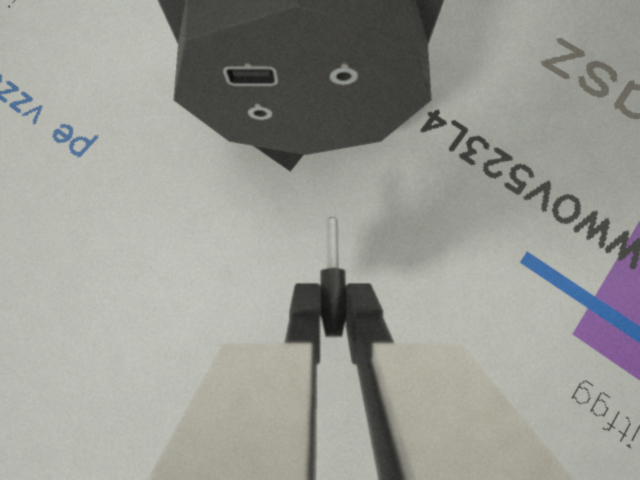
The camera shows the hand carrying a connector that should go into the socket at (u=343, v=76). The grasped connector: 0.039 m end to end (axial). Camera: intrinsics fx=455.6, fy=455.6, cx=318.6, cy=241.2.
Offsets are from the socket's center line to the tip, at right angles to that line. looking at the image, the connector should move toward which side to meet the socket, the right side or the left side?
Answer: the right side
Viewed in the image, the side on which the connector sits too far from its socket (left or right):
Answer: Left
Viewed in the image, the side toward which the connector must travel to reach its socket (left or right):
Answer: Right
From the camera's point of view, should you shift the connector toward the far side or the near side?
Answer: The near side
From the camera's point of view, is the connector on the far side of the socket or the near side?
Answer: The far side
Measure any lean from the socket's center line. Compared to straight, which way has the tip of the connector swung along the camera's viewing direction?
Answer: Away from the camera
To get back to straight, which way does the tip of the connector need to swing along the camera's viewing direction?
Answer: Toward the camera
